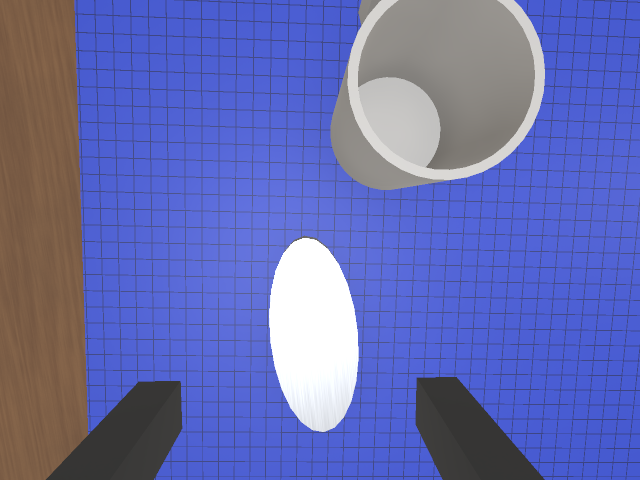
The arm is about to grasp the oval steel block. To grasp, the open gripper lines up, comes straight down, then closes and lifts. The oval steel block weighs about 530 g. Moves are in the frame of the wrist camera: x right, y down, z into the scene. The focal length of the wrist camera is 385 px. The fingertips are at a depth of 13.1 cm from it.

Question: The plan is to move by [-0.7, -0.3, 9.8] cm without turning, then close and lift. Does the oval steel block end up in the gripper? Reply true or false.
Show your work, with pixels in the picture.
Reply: Open fingertips: [230, 327] and [363, 325]
Their height above the table: 0.8 cm
Way in: clear.
The fingers overlap it by 0.6 cm from their tips.
Width at the pads: 5.0 cm
Once gripped, the pads press on it head-on.
Weight: about 530 g
Center of mass: [314, 333], 0.4 cm horizontally from the middle of where it's gripped
The pads can hold that.
Answer: true
